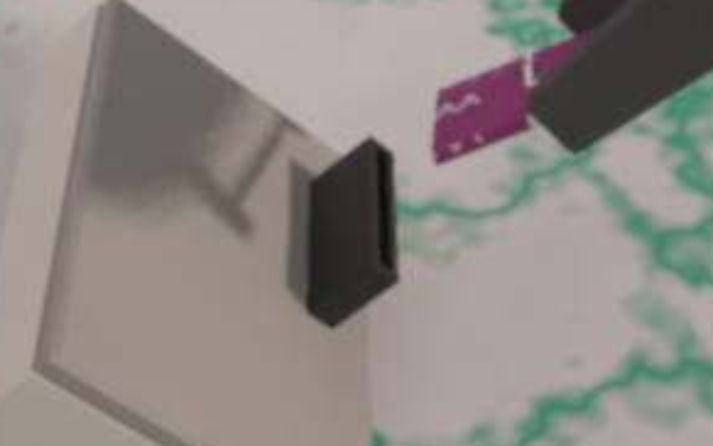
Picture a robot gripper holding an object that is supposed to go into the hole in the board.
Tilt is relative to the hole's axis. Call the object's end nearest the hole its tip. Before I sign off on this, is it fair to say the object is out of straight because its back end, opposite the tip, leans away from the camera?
Yes
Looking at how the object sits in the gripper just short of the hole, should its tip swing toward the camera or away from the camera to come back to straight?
Its tip should swing 15° away from the camera.
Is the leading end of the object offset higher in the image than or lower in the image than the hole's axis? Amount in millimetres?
Higher, 4.7 mm
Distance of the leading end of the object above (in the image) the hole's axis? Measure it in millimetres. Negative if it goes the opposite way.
4.7
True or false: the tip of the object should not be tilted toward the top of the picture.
True
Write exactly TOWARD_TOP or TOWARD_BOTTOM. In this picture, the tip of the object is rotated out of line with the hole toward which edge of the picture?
TOWARD_TOP
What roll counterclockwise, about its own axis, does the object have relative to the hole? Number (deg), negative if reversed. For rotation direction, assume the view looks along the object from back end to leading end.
-20
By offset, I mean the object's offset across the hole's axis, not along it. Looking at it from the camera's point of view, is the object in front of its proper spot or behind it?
front
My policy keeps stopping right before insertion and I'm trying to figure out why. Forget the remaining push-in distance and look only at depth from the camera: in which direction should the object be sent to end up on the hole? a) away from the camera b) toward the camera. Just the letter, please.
a
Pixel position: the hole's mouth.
(383, 206)
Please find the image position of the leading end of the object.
(436, 127)
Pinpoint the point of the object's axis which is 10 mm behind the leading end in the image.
(499, 102)
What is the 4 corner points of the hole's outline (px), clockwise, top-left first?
(376, 145), (387, 154), (391, 271), (379, 262)
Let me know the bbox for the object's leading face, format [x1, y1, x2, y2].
[430, 90, 442, 166]
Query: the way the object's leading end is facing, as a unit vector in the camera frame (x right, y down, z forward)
[-0.91, 0.39, 0.14]
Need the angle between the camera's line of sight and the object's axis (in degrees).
79 deg
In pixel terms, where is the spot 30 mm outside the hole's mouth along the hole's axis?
(529, 98)
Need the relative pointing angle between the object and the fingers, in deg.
23 deg
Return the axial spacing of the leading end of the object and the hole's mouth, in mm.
16.6 mm
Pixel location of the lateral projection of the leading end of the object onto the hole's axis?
(462, 147)
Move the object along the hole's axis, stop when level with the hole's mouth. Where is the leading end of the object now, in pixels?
(357, 186)
